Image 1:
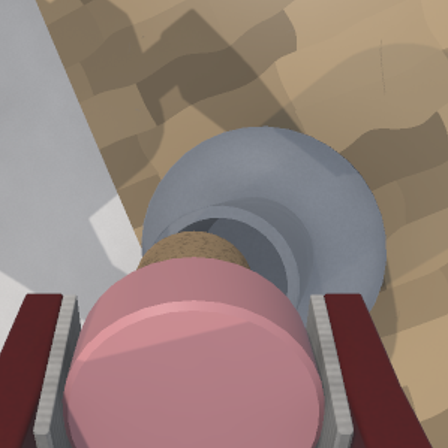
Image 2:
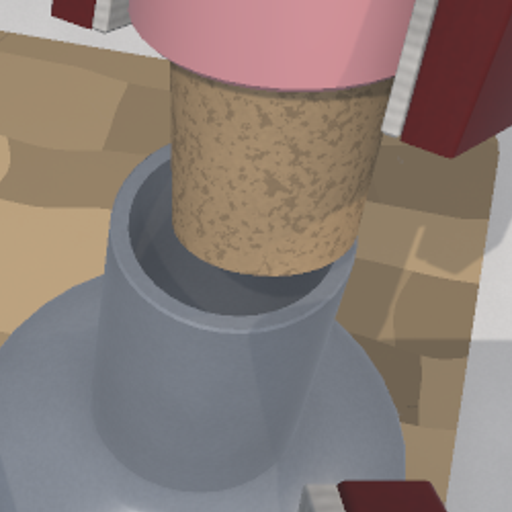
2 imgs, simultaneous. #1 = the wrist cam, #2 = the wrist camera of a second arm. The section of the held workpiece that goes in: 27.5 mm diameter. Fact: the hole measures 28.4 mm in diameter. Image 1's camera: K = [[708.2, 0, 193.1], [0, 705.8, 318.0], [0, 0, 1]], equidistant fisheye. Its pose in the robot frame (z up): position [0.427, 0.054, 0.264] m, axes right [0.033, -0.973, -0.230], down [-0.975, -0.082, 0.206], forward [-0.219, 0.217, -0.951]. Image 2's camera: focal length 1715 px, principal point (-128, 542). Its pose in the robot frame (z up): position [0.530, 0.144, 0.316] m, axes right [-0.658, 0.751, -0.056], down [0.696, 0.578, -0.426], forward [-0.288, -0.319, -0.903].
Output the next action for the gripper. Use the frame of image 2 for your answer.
Tilt the held workpiece's rear end 6° right and 19° toward the camera, pivoting on its tip. Move the held workpiece 3.8 mm left and 2.1 mm away from the camera. Then push it straight in.
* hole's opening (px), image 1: (219, 285)
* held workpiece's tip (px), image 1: (193, 286)
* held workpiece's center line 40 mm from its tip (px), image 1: (193, 397)
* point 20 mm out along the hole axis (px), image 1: (198, 303)
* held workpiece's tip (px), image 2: (264, 222)
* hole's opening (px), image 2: (233, 227)
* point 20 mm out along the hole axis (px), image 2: (254, 133)
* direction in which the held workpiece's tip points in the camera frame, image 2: [0.06, 0.71, 0.70]
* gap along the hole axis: 5.4 mm
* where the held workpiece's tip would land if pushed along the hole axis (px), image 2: (258, 245)
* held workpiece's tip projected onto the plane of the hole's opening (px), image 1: (199, 282)
